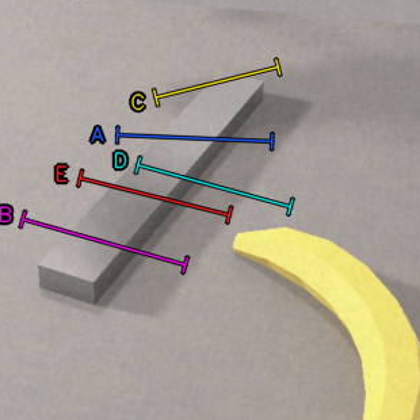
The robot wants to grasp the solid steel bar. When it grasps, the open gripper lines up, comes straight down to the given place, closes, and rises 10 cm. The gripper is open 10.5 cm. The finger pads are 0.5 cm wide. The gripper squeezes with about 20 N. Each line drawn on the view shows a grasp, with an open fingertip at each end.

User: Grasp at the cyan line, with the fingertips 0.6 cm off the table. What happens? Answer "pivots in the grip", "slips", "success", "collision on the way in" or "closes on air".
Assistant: success
